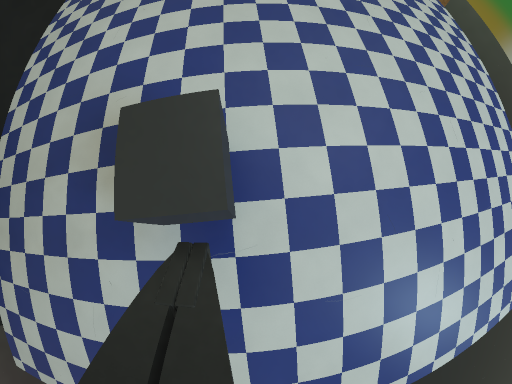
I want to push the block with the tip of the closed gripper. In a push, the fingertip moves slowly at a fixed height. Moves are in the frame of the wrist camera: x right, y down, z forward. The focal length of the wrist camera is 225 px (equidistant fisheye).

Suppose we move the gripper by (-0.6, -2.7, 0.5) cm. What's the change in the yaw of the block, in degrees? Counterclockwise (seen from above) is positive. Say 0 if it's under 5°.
0
